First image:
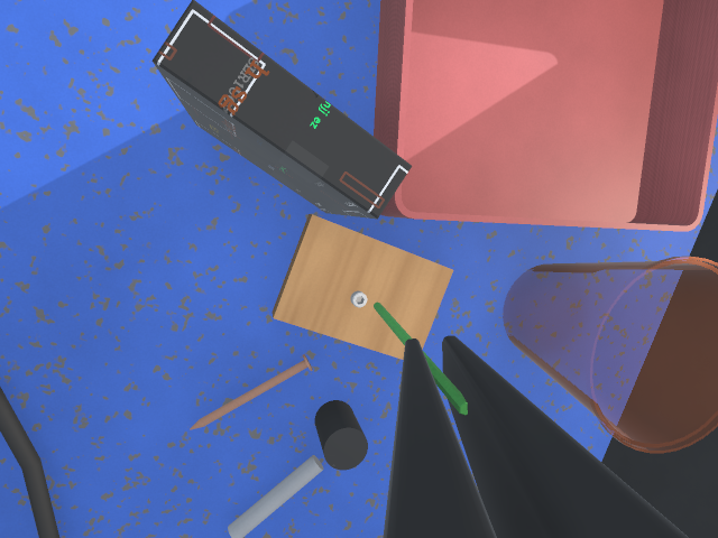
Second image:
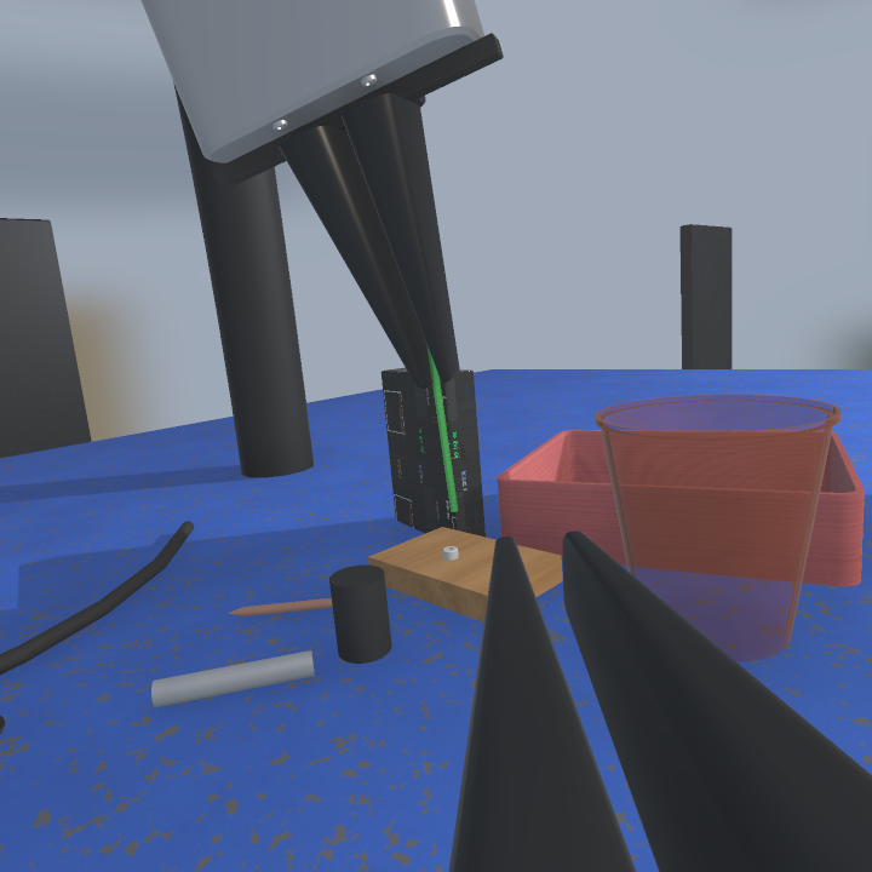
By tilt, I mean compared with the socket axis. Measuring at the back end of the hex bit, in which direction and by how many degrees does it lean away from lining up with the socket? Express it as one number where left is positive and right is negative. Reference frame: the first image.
+2°

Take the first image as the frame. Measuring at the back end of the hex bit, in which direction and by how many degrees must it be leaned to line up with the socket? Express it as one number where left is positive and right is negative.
-2°

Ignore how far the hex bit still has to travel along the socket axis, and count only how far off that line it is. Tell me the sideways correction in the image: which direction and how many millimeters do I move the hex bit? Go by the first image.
Left, 2.9 mm

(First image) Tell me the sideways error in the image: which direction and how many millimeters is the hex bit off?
Right, 2.9 mm

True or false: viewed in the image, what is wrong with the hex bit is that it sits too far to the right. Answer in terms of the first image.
True

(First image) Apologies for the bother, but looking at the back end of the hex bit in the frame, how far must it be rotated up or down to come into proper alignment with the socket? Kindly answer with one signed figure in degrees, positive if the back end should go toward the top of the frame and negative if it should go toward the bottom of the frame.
+3°

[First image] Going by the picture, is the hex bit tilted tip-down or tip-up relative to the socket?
tip-up

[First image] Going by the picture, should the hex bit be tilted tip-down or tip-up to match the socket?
tip-down

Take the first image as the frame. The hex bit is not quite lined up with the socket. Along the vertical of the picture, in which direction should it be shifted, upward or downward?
Downward

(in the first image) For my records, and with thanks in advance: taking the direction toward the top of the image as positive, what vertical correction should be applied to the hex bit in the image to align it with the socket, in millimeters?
-1.1 mm

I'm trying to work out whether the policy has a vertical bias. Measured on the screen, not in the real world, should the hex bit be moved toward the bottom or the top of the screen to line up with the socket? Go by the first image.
Bottom
